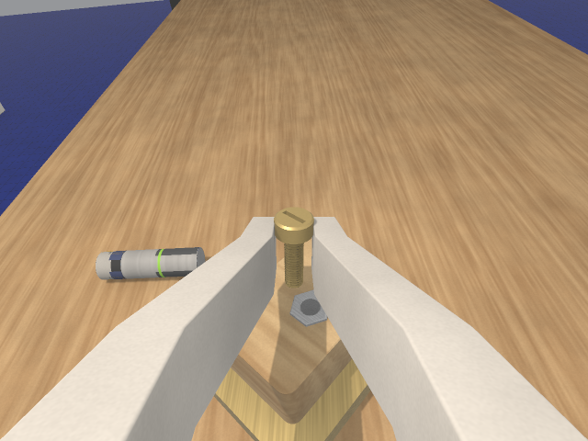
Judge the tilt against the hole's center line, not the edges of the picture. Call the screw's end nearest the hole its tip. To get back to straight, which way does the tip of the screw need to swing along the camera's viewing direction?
Away from the camera
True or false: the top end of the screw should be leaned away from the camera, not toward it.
False
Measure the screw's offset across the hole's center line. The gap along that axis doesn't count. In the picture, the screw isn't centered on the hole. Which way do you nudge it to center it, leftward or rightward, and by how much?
Rightward, 5.9 mm
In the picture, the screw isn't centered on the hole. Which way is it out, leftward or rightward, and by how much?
Leftward, 5.9 mm
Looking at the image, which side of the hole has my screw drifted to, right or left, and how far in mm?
Left, 5.9 mm
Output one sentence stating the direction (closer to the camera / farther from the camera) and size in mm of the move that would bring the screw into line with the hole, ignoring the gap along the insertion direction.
Move it 4.6 mm closer to the camera.
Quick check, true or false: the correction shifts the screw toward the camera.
True
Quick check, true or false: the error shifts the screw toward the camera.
False
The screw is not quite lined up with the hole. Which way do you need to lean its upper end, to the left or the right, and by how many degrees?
To the left, 5°
